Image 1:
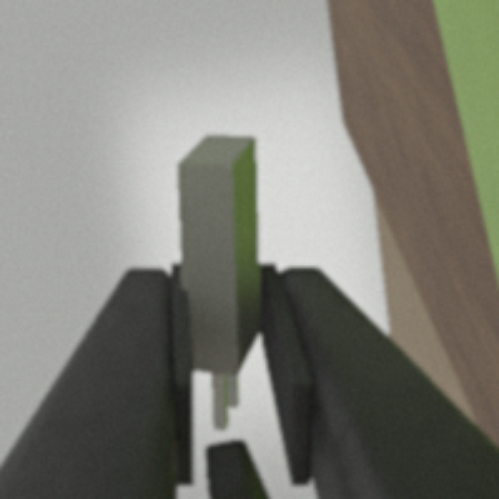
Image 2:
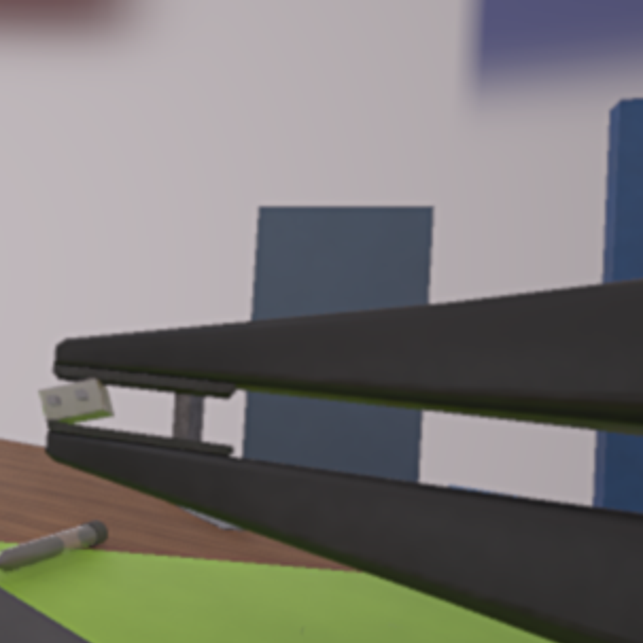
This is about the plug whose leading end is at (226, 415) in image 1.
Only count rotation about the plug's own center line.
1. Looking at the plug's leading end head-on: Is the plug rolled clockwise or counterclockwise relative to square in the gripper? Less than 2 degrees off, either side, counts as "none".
Counterclockwise
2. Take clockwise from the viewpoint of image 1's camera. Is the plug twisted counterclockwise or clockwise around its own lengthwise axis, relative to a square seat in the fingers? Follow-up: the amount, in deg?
18 degrees clockwise
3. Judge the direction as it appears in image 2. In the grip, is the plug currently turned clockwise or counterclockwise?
Counterclockwise
